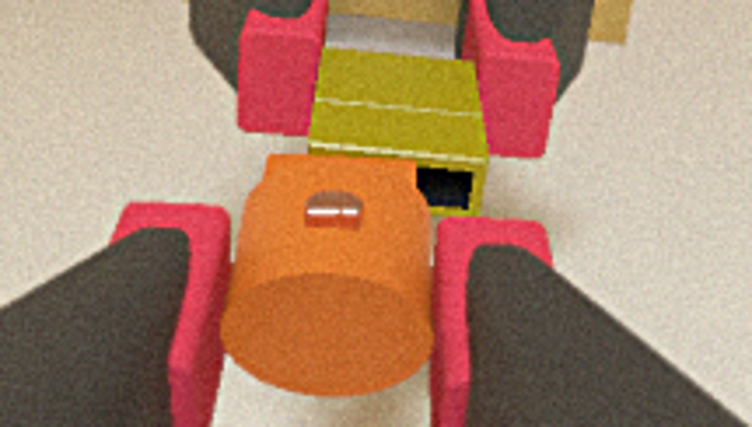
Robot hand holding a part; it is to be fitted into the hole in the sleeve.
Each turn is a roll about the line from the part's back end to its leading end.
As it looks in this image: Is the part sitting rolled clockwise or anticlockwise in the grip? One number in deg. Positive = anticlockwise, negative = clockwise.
0
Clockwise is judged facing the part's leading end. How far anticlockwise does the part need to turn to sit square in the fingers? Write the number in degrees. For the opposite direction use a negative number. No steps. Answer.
0
